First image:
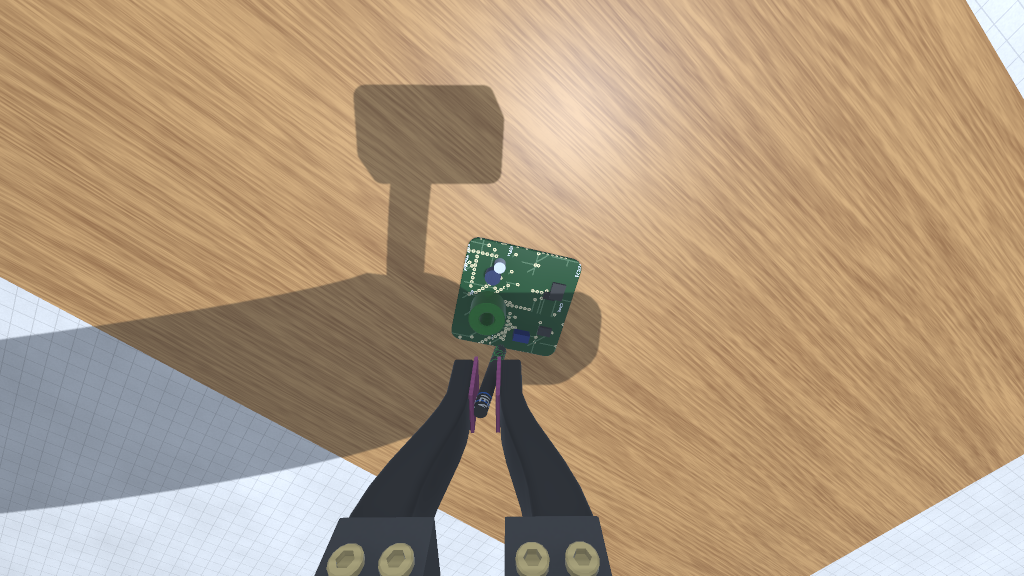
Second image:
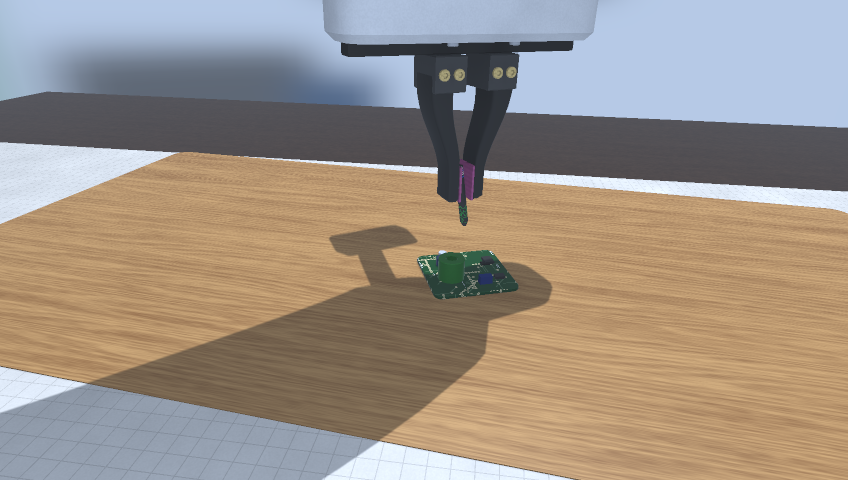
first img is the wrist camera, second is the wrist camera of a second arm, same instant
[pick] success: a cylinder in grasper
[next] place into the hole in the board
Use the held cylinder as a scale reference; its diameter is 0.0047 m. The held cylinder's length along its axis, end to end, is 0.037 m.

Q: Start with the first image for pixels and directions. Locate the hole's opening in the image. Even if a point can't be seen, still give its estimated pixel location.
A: (486, 319)
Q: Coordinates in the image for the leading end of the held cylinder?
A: (501, 346)
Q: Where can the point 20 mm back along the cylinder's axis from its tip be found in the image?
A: (490, 378)
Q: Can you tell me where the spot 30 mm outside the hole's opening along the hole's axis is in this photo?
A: (482, 358)
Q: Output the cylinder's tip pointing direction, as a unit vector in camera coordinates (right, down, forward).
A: [0.14, -0.38, 0.91]
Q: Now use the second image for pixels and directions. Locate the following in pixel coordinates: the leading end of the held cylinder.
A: (464, 225)
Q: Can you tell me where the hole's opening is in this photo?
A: (451, 257)
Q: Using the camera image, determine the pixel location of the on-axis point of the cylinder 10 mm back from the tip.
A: (462, 209)
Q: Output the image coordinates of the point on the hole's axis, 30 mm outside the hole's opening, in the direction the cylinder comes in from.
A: (454, 210)
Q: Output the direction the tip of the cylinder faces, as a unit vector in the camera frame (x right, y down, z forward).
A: [0.12, 0.86, 0.49]
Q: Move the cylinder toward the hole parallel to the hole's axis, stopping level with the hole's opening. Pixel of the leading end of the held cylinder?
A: (462, 256)
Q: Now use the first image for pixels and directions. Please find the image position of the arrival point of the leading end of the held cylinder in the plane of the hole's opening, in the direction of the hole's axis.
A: (502, 322)
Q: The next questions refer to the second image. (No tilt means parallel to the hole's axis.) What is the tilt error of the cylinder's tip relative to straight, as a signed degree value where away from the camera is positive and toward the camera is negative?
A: +4.7°
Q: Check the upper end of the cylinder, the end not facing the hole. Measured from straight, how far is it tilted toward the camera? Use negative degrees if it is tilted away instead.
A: 4.7°
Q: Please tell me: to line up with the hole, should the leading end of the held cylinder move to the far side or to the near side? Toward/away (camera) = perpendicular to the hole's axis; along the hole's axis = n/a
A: Near side
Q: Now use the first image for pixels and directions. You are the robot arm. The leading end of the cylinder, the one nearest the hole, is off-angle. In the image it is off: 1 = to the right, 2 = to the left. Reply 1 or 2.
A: 1
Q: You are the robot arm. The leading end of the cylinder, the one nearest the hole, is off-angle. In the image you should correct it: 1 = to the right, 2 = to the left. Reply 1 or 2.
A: 2
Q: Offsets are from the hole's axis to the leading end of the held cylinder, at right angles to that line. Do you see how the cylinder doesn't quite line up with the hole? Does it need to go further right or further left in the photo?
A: It needs to go further left.
